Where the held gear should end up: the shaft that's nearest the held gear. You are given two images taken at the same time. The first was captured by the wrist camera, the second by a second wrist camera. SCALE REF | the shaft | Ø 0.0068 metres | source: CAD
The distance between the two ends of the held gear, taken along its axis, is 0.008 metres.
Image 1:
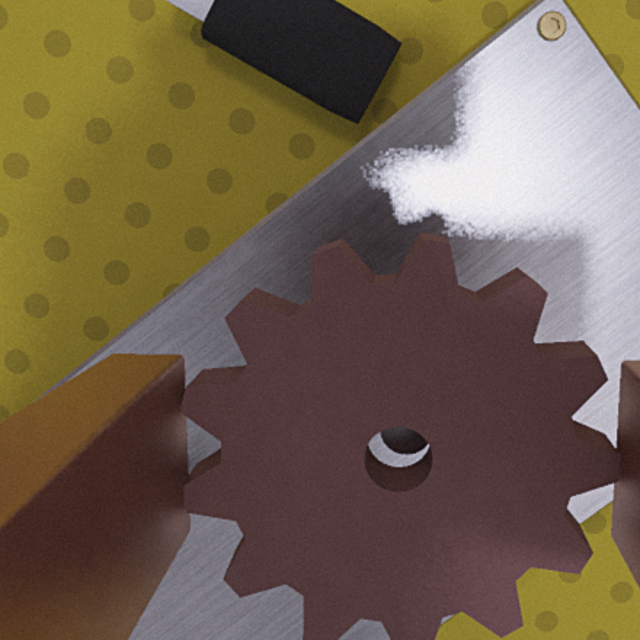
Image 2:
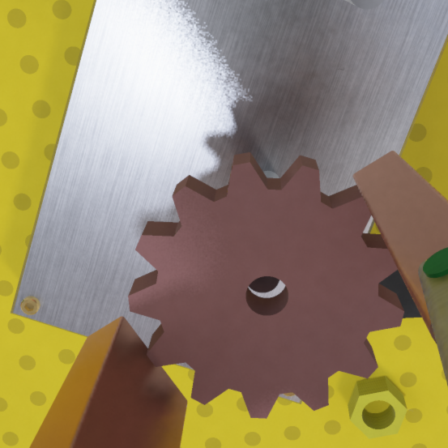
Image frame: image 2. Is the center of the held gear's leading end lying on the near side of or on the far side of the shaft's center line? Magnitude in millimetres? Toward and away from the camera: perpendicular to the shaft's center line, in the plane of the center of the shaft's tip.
near side, 1 mm
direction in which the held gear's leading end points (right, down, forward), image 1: [0.01, -0.17, 0.99]
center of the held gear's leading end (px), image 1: [398, 436]
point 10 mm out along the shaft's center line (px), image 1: [410, 459]
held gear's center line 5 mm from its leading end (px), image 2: [266, 290]
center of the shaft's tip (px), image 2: [262, 276]

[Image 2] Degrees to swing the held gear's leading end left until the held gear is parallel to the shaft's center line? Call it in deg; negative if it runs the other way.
-2
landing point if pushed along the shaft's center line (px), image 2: [266, 273]
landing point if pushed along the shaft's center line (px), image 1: [398, 429]
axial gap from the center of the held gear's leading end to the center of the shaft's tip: 2 mm

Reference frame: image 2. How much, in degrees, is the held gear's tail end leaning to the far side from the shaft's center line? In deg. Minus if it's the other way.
-1
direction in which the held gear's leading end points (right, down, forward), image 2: [0.00, -0.24, 0.97]
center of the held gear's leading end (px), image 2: [266, 279]
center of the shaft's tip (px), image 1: [407, 429]

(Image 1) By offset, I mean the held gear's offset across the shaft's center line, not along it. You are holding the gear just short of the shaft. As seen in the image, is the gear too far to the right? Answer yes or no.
No

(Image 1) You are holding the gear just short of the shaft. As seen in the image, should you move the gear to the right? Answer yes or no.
Yes
